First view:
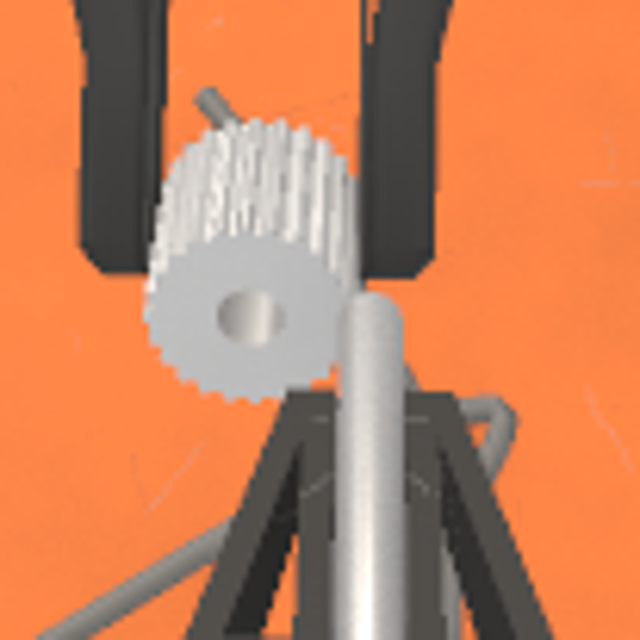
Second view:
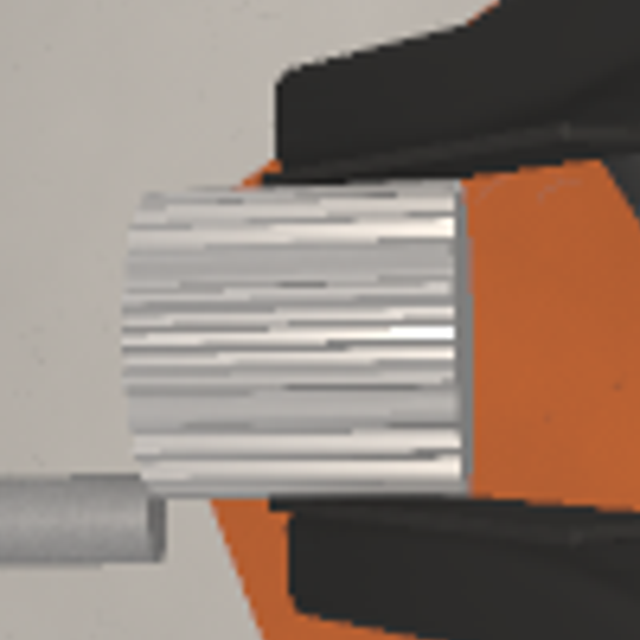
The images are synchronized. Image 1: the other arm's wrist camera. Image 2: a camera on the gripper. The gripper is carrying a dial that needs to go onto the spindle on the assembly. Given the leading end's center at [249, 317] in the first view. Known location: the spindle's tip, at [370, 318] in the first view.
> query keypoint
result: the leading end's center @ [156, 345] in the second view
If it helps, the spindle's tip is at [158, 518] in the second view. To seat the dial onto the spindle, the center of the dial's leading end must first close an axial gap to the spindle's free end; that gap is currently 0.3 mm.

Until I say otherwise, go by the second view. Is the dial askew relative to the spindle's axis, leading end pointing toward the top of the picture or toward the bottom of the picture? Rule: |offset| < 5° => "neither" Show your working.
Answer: Leading end at [156, 345]
10 mm back along its center line: [333, 340]
If it were straight, that would be at [333, 338]
The difference has a component of 2.2 px toward the bottom of the picture
At about 18.06 px/mm, that's 2.2 / 18.06 = 0.1 mm
Its back end leans asin(0.1 / 10) = 1° that way, so its leading end points toward the top of the picture
Answer: neither
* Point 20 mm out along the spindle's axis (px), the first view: [371, 185]
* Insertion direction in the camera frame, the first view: [-0.03, 0.48, -0.88]
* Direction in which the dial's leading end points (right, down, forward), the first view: [-0.04, 0.48, -0.88]
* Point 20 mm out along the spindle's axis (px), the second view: [519, 512]
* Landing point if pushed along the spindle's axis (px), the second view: [152, 345]
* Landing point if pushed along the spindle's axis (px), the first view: [249, 319]

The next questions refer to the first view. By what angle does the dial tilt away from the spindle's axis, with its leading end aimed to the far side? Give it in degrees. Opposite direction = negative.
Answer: 0
